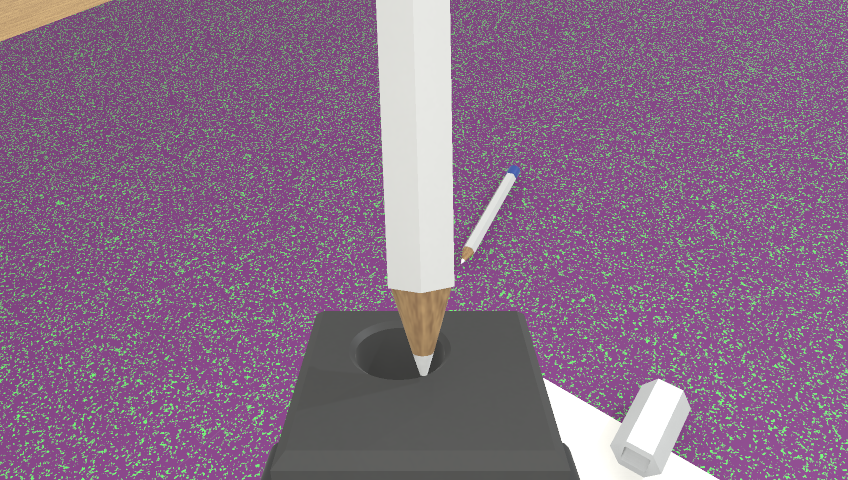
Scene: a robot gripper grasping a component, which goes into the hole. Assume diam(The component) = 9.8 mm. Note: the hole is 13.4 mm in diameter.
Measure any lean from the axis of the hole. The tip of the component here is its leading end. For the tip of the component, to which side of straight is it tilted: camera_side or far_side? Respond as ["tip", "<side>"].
["tip", "camera_side"]

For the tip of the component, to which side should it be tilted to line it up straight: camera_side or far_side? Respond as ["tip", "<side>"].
["tip", "far_side"]

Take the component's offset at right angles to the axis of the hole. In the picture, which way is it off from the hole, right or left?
right

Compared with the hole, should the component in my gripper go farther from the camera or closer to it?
It should go farther from the camera.

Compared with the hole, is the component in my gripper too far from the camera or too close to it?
It's too close to the camera.
